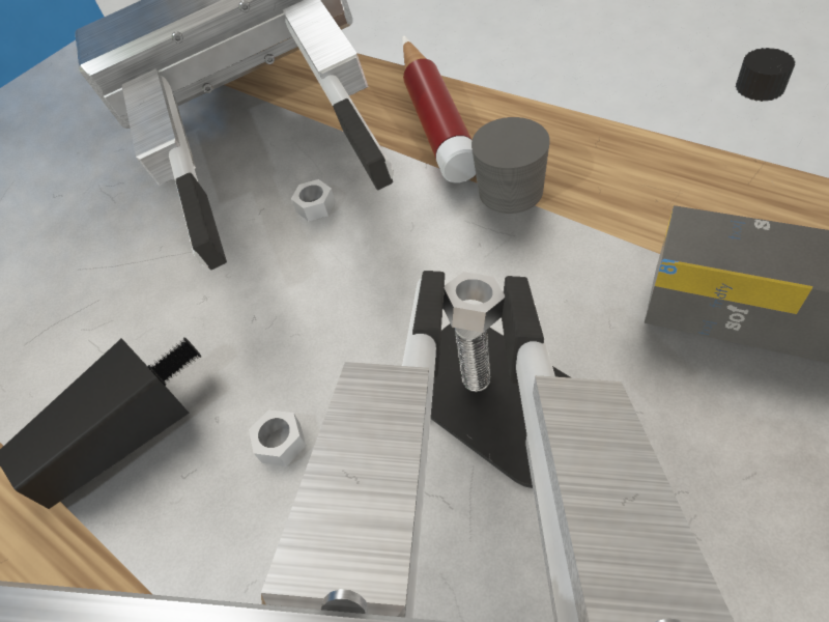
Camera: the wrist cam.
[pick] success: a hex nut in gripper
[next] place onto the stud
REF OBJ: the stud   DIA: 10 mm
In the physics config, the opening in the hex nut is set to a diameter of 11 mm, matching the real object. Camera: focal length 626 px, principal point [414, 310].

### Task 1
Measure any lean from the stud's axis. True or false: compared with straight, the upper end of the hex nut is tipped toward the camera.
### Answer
False
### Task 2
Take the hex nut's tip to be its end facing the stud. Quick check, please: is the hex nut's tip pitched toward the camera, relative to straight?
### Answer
Yes
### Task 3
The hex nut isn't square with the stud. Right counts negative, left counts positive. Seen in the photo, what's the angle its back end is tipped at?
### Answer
-9°
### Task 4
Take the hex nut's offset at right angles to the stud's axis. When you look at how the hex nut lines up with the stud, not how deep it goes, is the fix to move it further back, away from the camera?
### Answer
No
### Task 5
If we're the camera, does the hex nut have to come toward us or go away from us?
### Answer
toward us
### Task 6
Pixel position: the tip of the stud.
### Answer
[470, 325]
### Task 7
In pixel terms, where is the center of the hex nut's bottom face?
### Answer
[471, 312]
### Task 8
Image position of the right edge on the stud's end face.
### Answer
[486, 323]
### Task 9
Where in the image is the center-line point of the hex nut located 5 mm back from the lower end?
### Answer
[473, 300]
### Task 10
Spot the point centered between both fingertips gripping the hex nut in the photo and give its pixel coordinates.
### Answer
[473, 294]
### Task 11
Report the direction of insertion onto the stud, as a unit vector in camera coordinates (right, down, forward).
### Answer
[0.13, 0.58, 0.80]
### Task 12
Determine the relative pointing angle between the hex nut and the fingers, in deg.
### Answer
69°
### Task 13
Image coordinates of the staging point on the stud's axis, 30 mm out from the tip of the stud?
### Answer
[463, 262]
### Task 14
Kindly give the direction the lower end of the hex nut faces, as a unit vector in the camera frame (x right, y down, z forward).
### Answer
[-0.02, 0.72, 0.70]
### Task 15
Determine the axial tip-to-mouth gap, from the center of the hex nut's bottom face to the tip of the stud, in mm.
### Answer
4.0 mm
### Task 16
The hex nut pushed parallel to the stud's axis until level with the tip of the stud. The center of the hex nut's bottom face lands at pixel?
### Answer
[472, 319]
